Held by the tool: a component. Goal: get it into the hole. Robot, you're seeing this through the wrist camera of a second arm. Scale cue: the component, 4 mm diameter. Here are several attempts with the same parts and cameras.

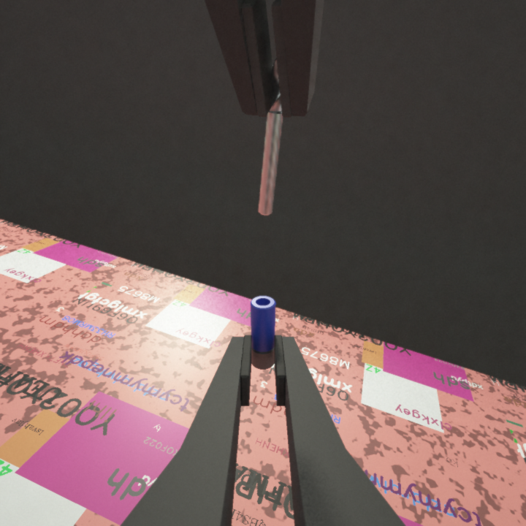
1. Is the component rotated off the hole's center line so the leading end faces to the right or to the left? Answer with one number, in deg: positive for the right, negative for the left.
-5
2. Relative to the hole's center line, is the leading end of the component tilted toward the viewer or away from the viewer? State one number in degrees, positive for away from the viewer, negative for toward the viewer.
7
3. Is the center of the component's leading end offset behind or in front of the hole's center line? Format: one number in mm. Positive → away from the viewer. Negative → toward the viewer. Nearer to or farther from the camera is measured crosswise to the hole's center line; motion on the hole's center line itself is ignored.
3
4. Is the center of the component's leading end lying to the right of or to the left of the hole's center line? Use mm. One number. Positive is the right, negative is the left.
1
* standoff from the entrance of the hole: 27 mm

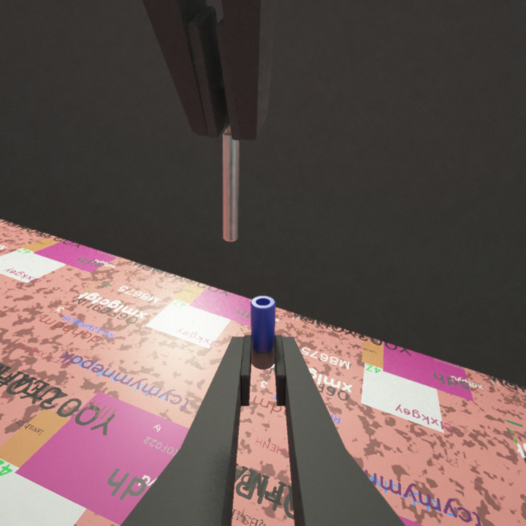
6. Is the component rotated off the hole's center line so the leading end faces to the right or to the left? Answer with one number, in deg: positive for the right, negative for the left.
-3
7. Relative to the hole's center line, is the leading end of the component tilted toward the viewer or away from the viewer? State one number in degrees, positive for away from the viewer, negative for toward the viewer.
2
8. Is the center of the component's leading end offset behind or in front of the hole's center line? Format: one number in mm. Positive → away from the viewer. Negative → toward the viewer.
-5
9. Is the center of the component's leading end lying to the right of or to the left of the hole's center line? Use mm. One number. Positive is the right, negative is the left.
-9
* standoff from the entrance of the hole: 23 mm

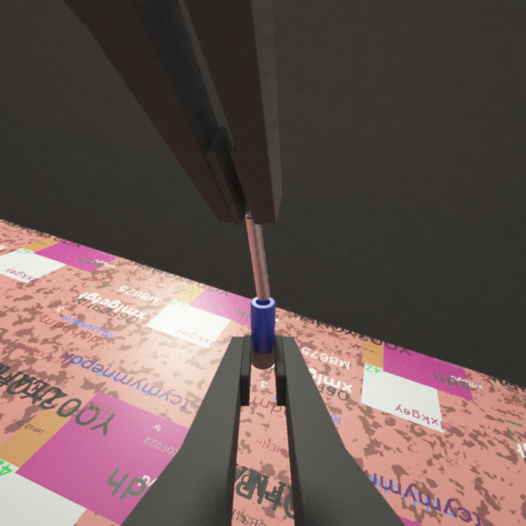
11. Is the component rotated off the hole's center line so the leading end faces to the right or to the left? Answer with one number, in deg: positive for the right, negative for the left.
6
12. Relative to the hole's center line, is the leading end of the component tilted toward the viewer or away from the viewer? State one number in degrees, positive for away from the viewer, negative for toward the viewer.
5
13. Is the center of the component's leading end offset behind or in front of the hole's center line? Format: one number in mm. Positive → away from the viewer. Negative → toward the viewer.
-1
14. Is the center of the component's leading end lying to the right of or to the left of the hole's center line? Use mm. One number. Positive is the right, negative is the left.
0
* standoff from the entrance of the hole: 2 mm

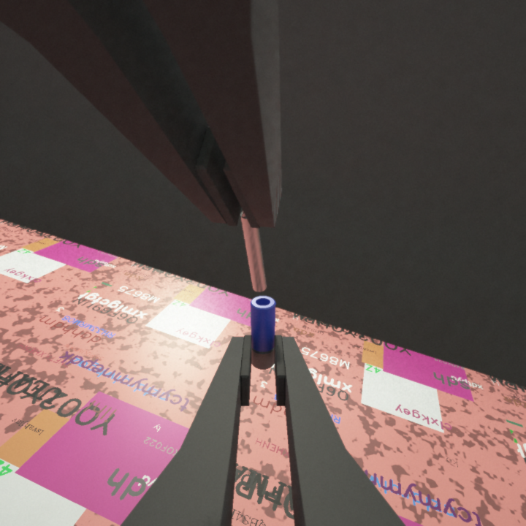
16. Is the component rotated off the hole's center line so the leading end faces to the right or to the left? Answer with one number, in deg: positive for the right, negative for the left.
5
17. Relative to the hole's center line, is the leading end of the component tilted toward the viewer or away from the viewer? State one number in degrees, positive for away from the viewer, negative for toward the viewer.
19
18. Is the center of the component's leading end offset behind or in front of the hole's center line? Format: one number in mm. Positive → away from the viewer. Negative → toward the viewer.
-3
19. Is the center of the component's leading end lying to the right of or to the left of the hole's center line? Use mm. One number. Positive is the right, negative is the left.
-1
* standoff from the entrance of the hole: 7 mm

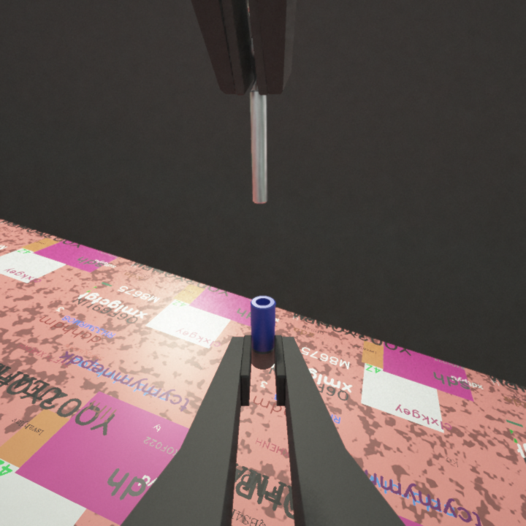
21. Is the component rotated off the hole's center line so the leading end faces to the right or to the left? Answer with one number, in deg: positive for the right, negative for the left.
1
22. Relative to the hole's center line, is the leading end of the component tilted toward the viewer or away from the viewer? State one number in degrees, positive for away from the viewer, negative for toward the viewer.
-5
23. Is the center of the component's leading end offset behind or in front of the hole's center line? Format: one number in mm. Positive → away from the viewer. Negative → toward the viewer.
-1
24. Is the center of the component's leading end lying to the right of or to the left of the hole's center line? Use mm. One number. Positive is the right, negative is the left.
-1
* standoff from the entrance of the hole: 32 mm

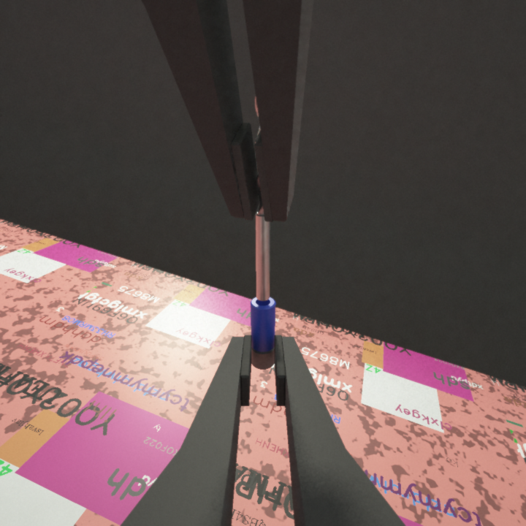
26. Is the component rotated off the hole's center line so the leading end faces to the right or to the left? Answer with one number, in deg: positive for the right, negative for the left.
0
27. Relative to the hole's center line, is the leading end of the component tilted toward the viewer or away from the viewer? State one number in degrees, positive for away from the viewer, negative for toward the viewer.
0
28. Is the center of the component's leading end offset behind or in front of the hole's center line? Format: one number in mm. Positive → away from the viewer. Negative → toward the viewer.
0
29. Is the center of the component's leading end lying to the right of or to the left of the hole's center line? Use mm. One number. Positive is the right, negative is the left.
0
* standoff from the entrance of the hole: 1 mm

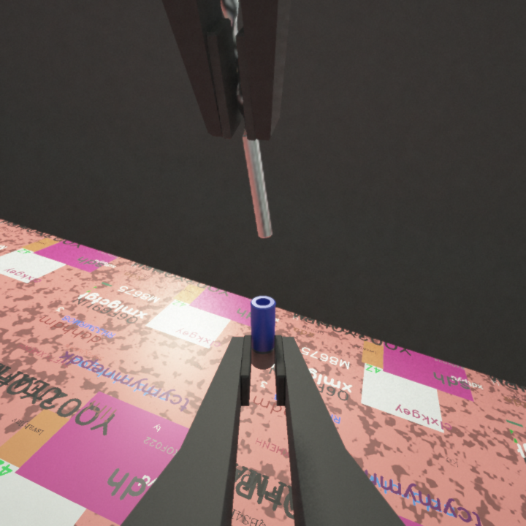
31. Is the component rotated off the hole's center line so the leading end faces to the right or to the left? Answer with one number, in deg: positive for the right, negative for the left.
9
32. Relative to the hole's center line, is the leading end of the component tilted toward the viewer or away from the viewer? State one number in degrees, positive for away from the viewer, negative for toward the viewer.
-3
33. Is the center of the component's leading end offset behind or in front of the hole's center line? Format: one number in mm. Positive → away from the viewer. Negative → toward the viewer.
-1
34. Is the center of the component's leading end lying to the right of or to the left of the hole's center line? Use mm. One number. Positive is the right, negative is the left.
1
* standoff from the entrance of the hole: 22 mm

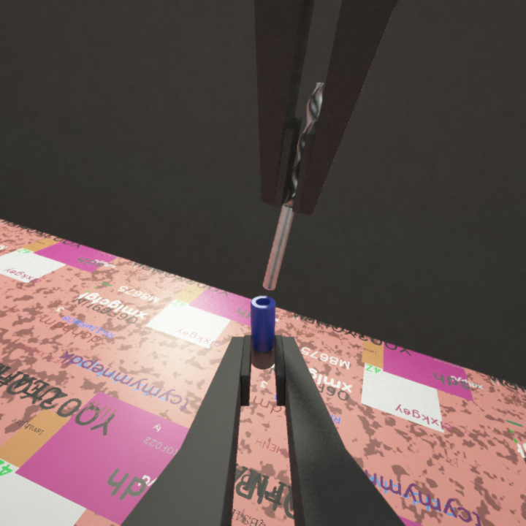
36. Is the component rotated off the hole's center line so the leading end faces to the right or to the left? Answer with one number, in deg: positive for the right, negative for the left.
-13
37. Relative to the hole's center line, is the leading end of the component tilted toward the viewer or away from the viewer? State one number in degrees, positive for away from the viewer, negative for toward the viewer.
-6
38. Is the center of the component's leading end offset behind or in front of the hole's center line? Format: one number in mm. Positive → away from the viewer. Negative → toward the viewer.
5
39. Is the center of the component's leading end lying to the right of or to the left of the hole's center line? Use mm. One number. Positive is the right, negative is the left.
2
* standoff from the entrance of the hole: 2 mm
